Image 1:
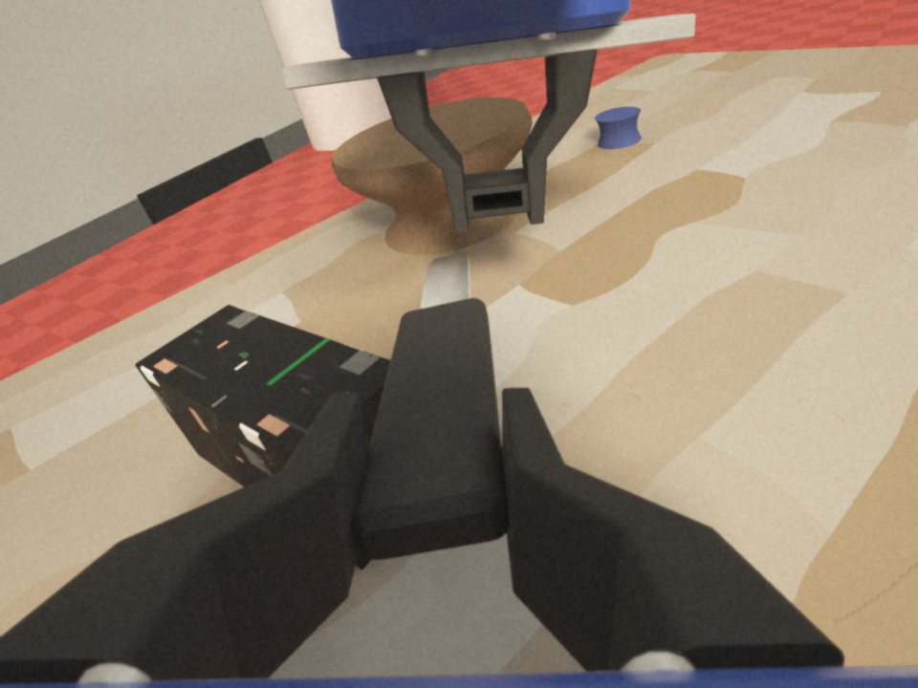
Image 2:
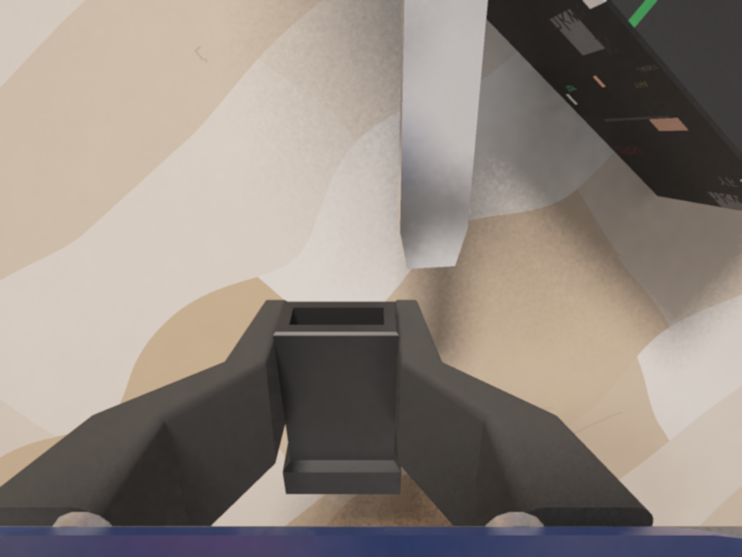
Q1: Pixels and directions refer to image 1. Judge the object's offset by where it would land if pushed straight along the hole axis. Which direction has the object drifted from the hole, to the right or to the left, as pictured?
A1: It has drifted to the left.

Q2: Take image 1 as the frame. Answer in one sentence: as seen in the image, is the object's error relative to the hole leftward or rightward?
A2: Its error is leftward.

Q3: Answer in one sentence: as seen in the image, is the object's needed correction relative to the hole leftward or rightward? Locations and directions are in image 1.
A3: Its needed correction is rightward.

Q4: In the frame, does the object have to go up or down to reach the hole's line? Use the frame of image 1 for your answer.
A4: It has to go up in the frame.

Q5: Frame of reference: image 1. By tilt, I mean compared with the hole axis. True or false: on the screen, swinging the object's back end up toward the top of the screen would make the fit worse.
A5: False

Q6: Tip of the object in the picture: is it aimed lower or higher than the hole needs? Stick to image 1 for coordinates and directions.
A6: higher

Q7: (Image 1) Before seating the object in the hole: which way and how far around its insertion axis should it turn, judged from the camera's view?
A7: clockwise 7°

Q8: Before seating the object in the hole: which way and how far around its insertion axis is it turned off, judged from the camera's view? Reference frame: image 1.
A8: counterclockwise 7°

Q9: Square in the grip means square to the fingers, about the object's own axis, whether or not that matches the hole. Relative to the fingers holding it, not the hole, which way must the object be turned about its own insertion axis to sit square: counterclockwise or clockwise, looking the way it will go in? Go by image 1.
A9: Clockwise

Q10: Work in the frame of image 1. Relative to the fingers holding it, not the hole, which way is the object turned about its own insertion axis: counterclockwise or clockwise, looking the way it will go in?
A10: Counterclockwise

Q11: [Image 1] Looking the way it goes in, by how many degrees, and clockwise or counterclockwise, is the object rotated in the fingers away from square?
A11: It's rotated 11° counterclockwise away from square.
